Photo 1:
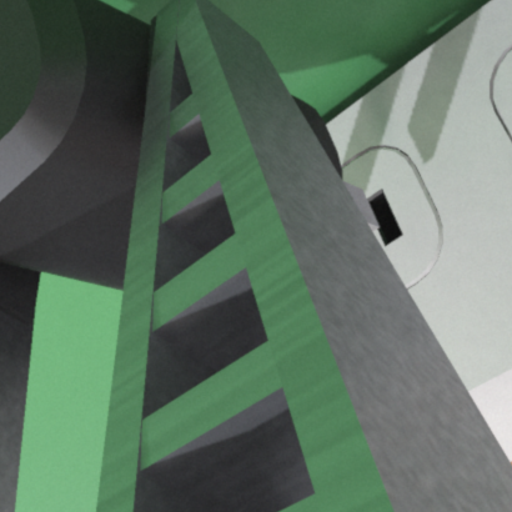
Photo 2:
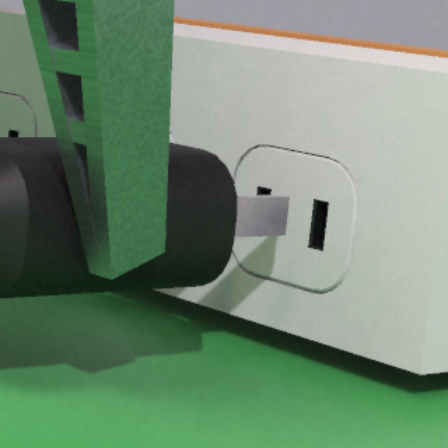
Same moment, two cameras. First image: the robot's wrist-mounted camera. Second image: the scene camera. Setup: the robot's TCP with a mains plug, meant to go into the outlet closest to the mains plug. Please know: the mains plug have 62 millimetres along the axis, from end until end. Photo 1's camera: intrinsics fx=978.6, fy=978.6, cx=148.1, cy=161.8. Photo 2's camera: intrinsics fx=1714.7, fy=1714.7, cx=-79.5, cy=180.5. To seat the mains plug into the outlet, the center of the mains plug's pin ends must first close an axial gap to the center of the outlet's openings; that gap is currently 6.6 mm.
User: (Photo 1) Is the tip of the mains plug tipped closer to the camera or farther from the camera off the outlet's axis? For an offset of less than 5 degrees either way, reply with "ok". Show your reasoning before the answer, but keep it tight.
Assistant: Tip at [332, 235]
50 mm back along its center line: [57, 138]
If it were straight, that would be at [57, 138]
The difference has a component of 0.0 px farther from the camera
At about 5.55 px/mm, that's 0.0 / 5.55 = 0.0 mm
Its back end leans asin(0.0 / 50) = 0° that way
So: ok

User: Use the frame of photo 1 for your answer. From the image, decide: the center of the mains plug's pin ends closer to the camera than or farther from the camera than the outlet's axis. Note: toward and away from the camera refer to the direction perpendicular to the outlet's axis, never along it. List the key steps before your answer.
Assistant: Photo 1: tip at [332, 235], outlet at [349, 239]
Photo 2: tip at [257, 208], outlet at [289, 217]
Let g be the gap along the axis, d the offset away from photo 1's camera, and s the offset downward in photo 1
s ≈ 0.2 mm
In photo 1 it looks 2.3 mm out along the axis: 0.59 g + 0.81 d = 2.3
In photo 2 it looks 5.1 mm out along the axis: 0.68 g - 0.37 d - 0.63 s = 5.1
Solving: g = 6.6 mm, d = -2.0 mm
So: closer
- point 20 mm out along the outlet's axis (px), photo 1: [262, 209]
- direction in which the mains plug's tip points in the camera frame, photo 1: [0.71, 0.26, 0.66]
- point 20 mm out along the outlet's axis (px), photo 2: [201, 220]
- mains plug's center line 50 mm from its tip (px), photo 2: [15, 214]
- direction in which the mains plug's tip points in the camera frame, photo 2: [0.82, -0.01, 0.57]
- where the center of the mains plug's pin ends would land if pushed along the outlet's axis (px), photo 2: [285, 207]
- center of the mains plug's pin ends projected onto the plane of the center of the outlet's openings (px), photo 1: [359, 244]

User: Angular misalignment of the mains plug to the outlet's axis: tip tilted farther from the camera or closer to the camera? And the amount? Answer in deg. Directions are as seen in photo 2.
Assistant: 0 degrees

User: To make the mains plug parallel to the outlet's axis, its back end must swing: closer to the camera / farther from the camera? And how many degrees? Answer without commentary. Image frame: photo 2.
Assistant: 0 degrees
